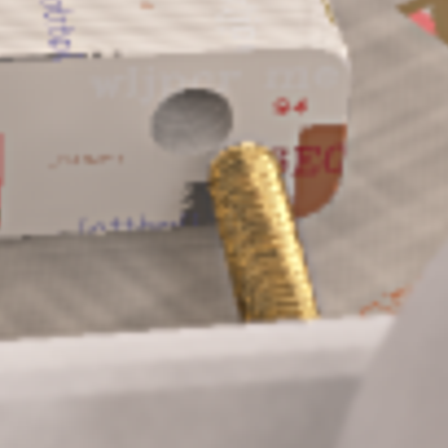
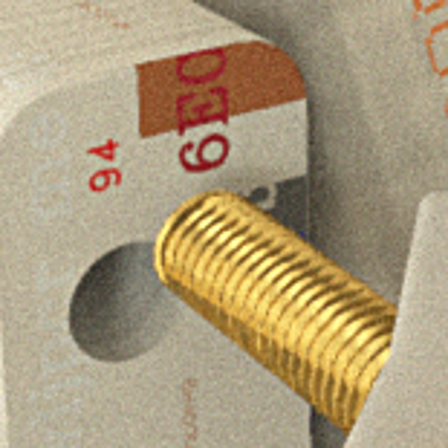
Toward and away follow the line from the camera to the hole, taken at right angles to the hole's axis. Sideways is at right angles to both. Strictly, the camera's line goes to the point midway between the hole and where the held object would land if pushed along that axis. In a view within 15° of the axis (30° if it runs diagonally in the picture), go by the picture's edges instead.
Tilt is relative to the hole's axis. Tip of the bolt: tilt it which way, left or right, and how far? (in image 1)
1.6° to the left
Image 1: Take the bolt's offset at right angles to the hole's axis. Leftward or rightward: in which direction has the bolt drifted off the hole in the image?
Rightward
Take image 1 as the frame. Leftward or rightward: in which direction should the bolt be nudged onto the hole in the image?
Leftward
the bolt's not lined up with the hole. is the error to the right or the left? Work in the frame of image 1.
to the right
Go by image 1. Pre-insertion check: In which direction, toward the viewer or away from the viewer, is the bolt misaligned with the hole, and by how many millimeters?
Away from the viewer, 5.0 mm
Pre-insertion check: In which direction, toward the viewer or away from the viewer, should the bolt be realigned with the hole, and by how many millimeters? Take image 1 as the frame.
Toward the viewer, 5.0 mm
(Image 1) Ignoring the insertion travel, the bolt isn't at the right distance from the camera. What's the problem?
It's too far from the camera.
